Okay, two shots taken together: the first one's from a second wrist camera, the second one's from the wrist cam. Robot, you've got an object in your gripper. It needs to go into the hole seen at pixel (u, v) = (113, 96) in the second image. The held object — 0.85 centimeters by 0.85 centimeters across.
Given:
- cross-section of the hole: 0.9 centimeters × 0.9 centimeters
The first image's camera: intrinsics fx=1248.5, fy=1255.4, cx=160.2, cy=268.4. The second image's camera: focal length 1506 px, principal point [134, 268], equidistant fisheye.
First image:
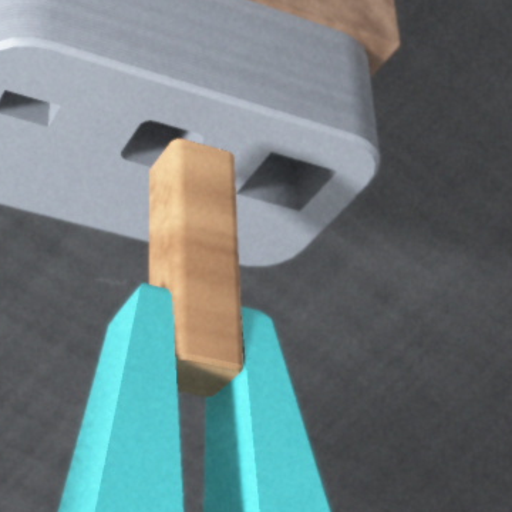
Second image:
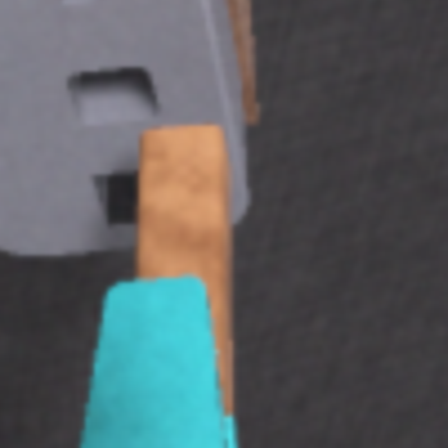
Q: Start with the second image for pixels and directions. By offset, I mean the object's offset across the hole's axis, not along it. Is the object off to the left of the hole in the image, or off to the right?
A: It's off to the right.
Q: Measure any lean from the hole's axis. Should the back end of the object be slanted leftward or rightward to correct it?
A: It should be slanted rightward.
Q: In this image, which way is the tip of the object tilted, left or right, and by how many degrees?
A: Right, 2 degrees
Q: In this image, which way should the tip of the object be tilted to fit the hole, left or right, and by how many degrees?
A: Left, 2 degrees
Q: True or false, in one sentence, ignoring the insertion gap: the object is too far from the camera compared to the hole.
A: False, it is not too far from the camera.
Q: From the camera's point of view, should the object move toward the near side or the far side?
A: Toward the far side.
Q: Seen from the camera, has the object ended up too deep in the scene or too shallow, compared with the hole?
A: Too shallow
